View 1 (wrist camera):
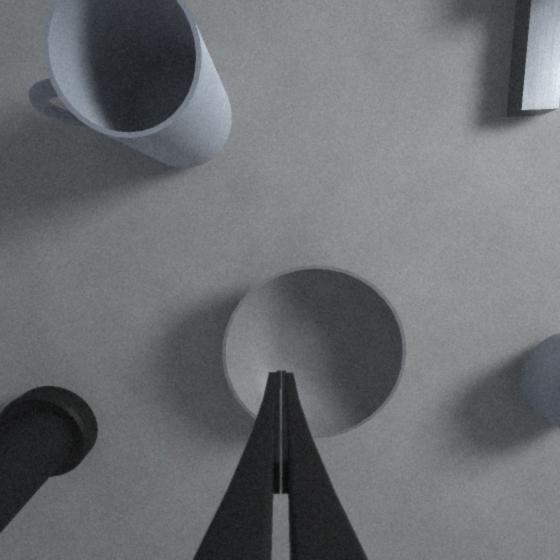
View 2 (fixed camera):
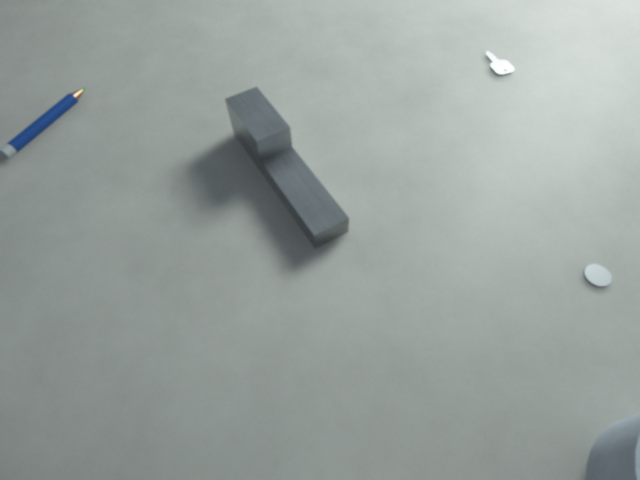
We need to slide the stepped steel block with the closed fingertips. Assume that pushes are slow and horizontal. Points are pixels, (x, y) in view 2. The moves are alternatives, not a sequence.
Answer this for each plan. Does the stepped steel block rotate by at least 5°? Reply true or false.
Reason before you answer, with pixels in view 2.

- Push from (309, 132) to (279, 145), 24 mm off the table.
Center of mass: (276, 155)
The line of the push goes through the center of mass.
That leaves almost no lever to turn it.
Answer: false

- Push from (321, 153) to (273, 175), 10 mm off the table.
Center of mass: (276, 155)
Looking along the push, its line passes 14 mm left of the center of mass.
Pushing on the left turns it clockwise.
Answer: true

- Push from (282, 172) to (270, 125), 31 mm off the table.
Center of mass: (276, 155)
The line of the push goes through the center of mass.
That leaves almost no lever to turn it.
Answer: false

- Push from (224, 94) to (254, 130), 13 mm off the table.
Center of mass: (276, 155)
The line of the push goes through the center of mass.
That leaves almost no lever to turn it.
Answer: false

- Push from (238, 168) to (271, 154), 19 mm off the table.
Center of mass: (276, 155)
The line of the push goes through the center of mass.
That leaves almost no lever to turn it.
Answer: false
